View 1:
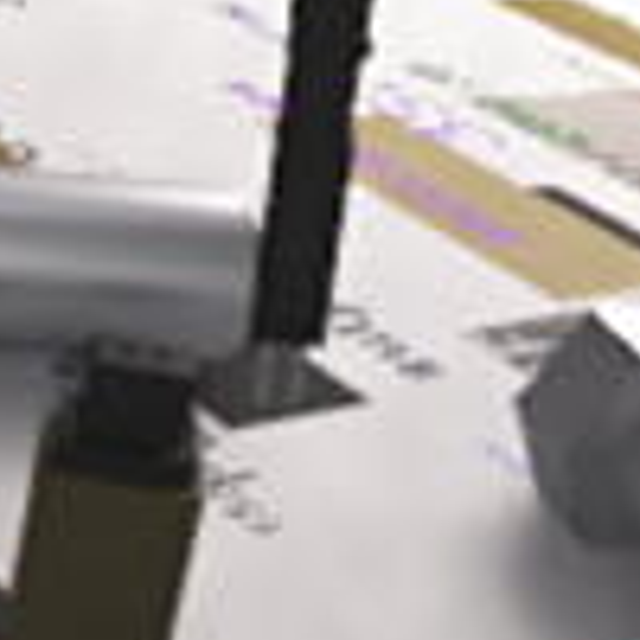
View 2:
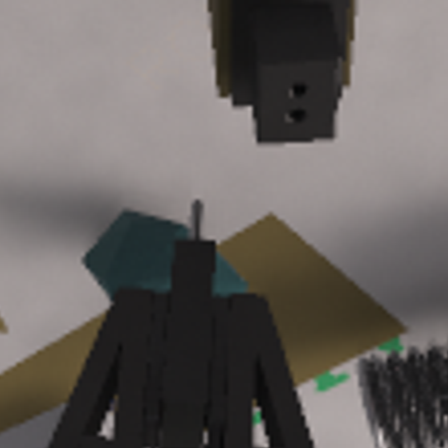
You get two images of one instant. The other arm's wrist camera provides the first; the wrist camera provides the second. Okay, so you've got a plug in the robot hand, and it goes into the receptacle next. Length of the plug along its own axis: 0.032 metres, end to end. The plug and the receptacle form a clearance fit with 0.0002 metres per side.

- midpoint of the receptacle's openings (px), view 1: x=145, y=353
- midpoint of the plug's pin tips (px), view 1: x=276, y=401
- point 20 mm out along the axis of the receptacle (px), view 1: x=181, y=188
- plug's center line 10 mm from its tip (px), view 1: x=288, y=320
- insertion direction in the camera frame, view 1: [-0.19, 0.90, 0.39]
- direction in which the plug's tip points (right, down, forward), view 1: [-0.09, 0.87, 0.48]
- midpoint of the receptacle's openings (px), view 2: x=298, y=103
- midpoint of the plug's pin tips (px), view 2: x=196, y=217
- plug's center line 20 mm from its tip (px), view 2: x=188, y=341
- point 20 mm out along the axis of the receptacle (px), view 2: x=320, y=240
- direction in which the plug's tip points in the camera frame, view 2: [0.13, -0.69, 0.71]
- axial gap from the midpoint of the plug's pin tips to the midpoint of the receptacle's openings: 2.4 mm
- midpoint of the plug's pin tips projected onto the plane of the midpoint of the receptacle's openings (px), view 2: x=195, y=201
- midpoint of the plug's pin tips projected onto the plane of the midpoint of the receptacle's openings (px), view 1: x=271, y=421

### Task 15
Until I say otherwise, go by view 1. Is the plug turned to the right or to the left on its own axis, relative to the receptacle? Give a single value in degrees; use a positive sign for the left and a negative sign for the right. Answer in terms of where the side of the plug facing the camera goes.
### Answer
4

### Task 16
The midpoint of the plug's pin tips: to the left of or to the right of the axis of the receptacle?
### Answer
right

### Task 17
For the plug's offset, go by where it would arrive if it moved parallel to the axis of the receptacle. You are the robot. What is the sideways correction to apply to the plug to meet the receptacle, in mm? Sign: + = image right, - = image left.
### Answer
-15.0 mm

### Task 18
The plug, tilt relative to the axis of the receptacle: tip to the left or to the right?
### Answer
right

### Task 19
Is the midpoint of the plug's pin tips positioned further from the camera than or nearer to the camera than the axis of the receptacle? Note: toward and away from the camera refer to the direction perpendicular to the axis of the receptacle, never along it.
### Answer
nearer

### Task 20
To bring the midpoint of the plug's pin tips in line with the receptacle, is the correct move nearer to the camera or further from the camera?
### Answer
further
